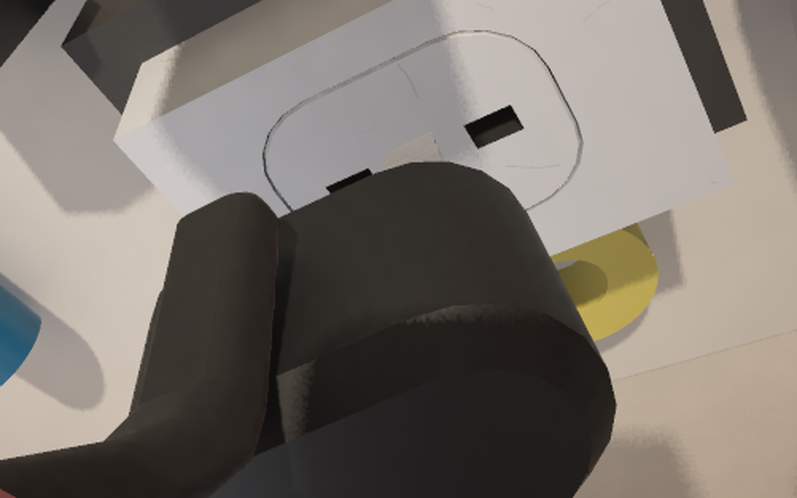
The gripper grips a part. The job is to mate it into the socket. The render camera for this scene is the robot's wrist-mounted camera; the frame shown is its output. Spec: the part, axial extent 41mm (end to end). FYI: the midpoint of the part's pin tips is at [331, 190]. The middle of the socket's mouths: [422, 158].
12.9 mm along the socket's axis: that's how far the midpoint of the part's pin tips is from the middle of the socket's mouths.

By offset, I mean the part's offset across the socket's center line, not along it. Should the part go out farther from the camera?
Yes

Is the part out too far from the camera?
No

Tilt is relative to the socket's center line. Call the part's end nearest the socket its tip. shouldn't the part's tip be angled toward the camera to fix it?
yes

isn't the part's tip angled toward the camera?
no

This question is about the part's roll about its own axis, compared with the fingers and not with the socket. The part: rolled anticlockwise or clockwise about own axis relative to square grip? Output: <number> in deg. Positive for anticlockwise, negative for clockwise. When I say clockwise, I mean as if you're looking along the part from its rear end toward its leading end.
-9

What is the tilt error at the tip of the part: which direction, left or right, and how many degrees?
Left, 4°

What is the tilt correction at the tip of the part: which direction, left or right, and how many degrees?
Right, 4°

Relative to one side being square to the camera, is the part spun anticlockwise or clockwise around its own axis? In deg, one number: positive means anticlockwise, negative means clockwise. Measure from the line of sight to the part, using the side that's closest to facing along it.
21

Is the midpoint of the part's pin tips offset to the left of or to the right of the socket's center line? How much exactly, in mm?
Left, 12 mm

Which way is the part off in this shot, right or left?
It's off to the left.

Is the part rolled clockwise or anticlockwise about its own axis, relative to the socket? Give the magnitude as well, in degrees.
Clockwise, 4 deg

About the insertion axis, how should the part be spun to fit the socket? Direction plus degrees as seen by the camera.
CCW 4°

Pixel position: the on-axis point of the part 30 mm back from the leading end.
[351, 383]

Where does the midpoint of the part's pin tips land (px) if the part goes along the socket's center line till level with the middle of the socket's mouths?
[330, 125]

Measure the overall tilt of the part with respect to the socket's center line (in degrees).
10 deg
